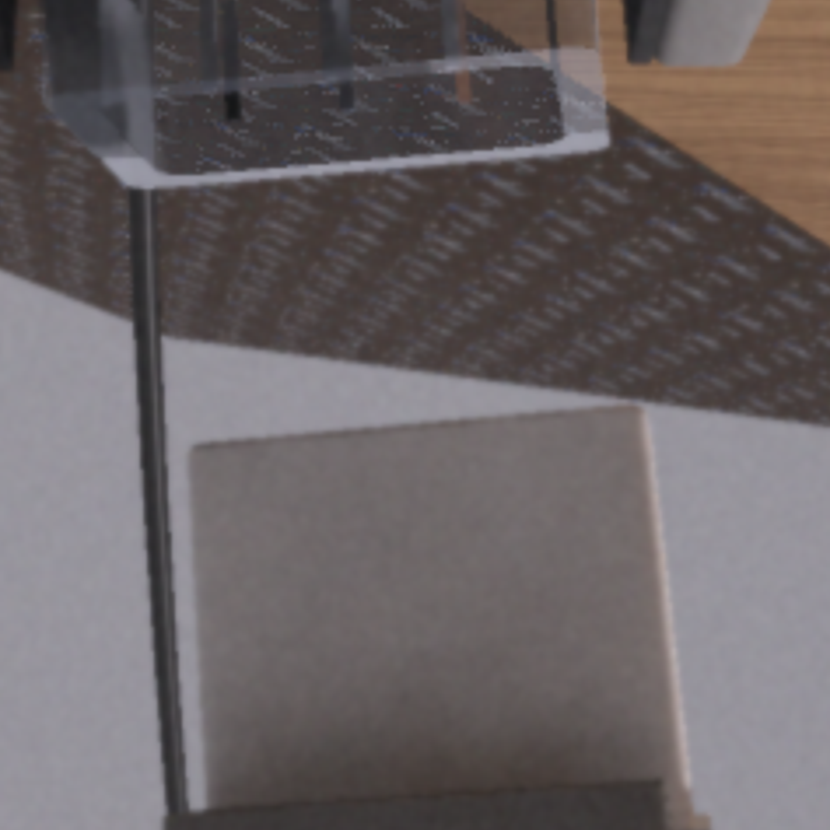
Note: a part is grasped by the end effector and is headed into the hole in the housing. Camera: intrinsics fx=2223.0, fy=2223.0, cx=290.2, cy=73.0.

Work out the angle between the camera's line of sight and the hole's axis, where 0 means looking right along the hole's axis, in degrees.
75°
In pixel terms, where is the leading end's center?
[427, 441]
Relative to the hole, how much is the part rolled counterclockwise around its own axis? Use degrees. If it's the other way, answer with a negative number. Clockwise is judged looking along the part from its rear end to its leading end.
1
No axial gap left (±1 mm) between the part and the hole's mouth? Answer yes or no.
No
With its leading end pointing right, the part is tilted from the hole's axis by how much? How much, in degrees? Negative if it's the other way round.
-1
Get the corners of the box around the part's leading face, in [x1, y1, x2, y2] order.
[180, 401, 651, 475]
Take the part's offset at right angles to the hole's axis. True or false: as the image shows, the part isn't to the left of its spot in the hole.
True
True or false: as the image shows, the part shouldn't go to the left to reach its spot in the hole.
False
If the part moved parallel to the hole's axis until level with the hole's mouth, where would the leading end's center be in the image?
[407, 121]
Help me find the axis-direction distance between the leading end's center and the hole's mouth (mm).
16 mm
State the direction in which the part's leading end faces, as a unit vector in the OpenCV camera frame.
[-0.07, -0.96, 0.29]
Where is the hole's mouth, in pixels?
[341, 124]
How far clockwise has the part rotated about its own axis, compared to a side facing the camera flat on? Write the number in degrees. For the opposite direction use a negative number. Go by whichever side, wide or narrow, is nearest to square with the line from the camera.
-6
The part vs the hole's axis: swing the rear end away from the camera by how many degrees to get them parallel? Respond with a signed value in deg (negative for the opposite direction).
0
